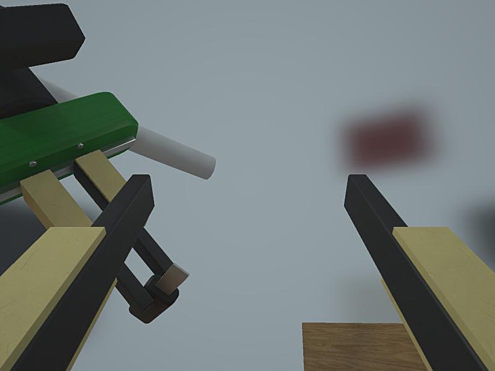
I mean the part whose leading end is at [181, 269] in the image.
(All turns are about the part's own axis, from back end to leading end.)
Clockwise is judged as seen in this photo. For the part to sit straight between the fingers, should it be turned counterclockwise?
no

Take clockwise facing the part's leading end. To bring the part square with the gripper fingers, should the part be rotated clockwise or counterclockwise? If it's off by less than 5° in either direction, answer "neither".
clockwise

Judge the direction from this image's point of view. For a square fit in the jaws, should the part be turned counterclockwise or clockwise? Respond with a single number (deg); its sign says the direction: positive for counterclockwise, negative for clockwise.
-15.3
